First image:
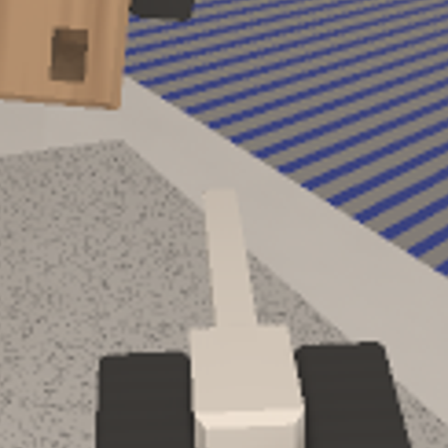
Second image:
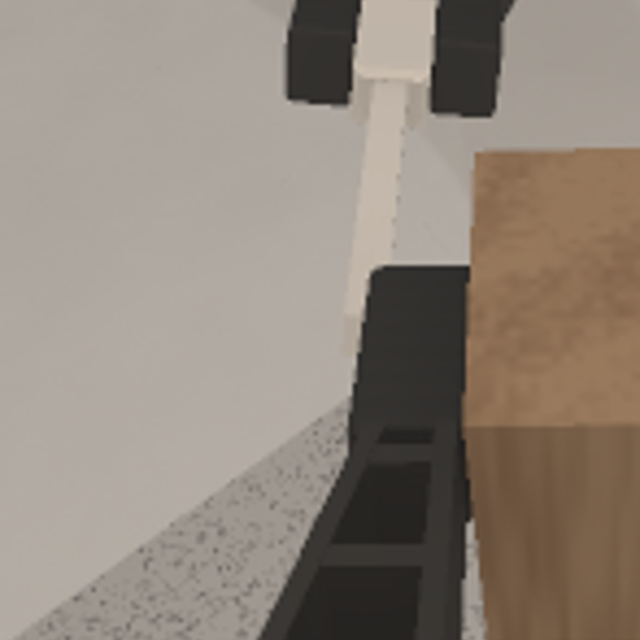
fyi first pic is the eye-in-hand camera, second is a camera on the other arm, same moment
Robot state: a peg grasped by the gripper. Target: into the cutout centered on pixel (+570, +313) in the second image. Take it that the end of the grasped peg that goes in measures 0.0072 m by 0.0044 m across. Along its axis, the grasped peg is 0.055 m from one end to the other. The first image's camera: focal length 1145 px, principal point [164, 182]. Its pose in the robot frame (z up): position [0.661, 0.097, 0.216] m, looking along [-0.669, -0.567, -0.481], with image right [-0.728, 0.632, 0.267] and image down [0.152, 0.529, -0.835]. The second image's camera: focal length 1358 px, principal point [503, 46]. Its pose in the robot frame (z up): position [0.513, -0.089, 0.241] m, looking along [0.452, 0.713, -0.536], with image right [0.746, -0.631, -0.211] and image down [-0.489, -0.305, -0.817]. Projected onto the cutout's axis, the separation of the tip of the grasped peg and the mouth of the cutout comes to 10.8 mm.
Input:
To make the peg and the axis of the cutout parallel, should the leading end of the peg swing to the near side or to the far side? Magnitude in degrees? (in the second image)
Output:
0°
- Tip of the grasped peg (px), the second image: [363, 336]
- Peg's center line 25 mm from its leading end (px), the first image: [231, 304]
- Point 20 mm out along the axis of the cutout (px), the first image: [57, 103]
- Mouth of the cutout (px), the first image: [69, 55]
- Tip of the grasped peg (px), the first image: [219, 213]
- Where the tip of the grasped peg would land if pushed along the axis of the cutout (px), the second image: [354, 422]
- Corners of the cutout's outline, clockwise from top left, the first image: [52, 26], [88, 30], [84, 83], [49, 80]
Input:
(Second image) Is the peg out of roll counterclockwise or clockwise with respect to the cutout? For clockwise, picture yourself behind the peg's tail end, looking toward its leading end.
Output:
Counterclockwise
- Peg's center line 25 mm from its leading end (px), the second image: [381, 171]
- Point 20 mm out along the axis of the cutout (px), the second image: [564, 161]
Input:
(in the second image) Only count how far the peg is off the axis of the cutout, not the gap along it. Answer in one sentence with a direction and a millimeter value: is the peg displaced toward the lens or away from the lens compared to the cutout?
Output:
It is displaced 19 mm away from the lens.
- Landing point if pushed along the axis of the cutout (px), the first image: [215, 182]
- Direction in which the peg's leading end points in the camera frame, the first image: [-0.01, -0.39, 0.92]
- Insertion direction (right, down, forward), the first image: [-0.01, -0.39, 0.92]
